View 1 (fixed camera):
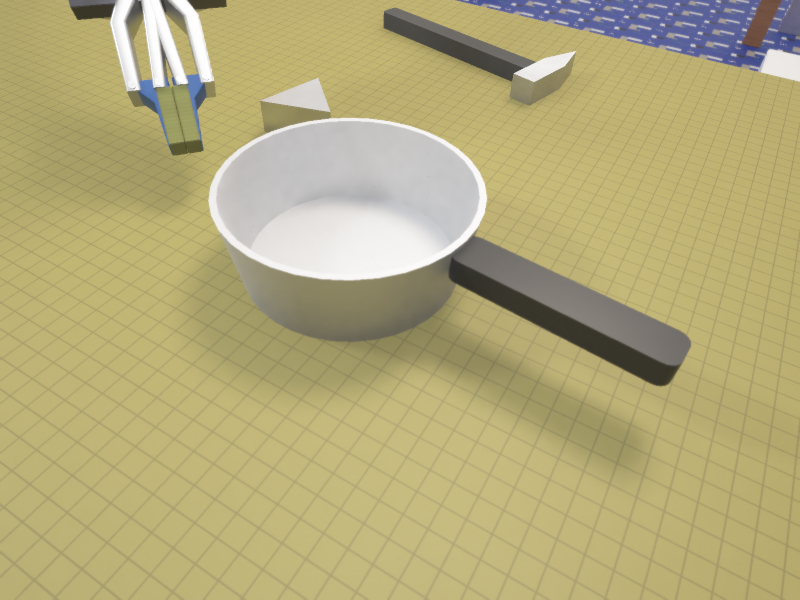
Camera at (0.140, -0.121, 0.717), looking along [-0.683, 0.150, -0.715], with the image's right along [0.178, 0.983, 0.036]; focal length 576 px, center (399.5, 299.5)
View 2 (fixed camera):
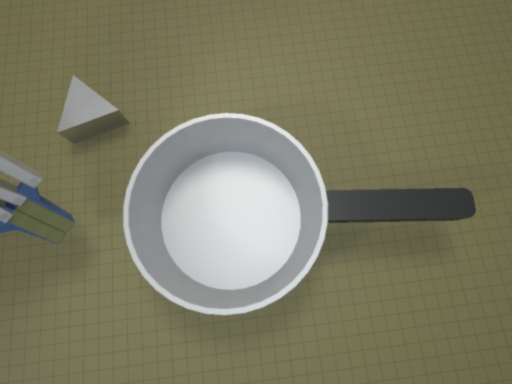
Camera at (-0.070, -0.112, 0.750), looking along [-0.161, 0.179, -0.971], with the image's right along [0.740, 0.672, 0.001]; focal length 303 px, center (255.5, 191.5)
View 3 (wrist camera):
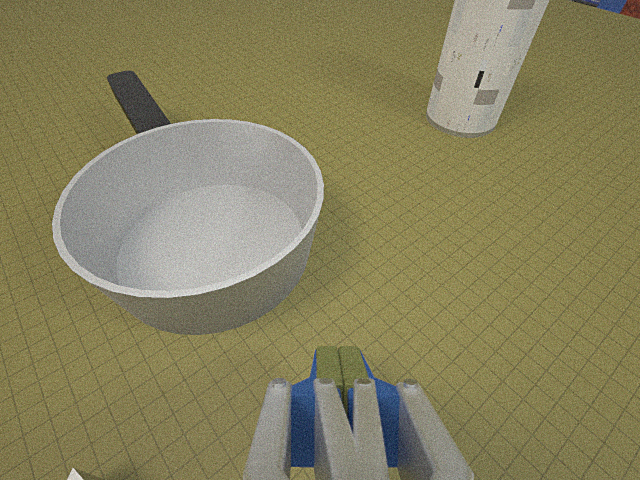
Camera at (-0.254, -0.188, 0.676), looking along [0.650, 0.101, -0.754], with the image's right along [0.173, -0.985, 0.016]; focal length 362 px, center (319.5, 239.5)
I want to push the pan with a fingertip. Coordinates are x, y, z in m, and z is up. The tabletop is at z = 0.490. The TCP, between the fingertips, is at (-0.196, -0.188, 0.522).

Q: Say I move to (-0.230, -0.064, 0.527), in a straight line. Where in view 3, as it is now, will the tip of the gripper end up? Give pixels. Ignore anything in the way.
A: (8, 402)

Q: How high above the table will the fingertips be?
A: 0.037 m

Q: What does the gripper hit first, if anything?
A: Nothing

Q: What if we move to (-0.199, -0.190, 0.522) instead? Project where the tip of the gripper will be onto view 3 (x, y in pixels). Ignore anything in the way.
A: (341, 383)

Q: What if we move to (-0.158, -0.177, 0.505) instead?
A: (325, 313)
